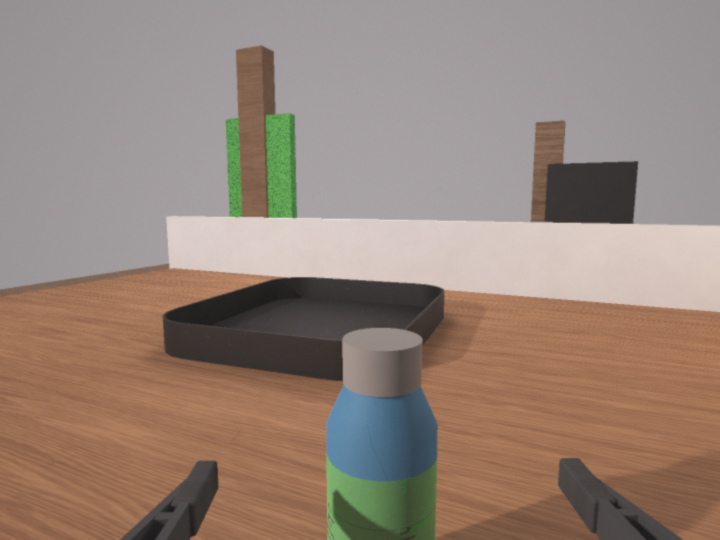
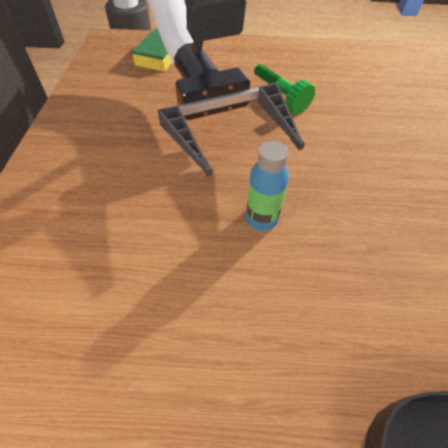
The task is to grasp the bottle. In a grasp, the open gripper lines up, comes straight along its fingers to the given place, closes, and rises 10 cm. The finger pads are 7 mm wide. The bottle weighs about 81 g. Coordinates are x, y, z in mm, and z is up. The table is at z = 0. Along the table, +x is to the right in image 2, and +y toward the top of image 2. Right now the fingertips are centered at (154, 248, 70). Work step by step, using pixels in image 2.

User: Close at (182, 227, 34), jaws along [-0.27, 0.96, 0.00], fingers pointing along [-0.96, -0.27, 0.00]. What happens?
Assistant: Open fingertips: (265, 165) and (298, 233)
Their height above the table: 34 mm
Way in: clear.
The fingers overlap it by 2 mm from their tips.
They meet a corner or a slope.
That's too steep for friction to hold.
Answer: It slips out as the fingers close.
